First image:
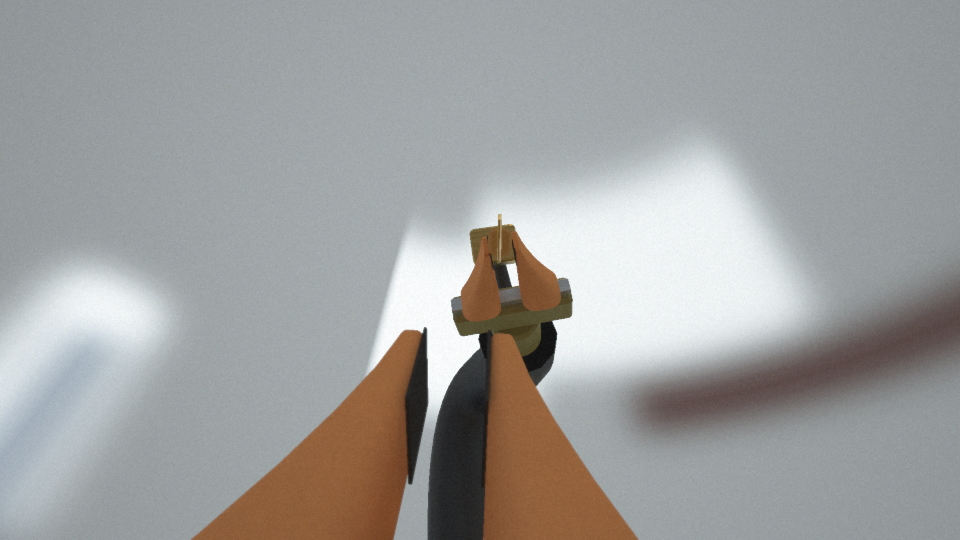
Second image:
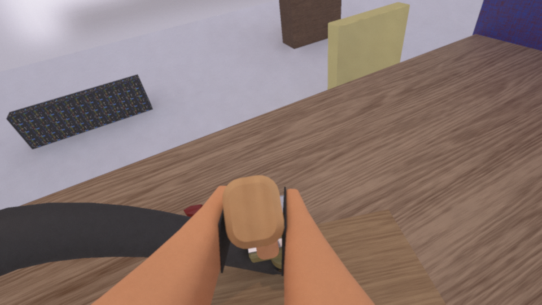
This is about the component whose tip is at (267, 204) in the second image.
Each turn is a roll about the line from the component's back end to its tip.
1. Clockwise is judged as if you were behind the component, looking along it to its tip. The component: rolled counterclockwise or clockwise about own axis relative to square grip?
Counterclockwise
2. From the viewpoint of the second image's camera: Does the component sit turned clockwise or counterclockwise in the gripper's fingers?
Counterclockwise
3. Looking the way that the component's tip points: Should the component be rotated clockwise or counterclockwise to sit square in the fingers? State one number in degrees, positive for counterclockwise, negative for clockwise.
-12
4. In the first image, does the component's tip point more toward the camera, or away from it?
Toward
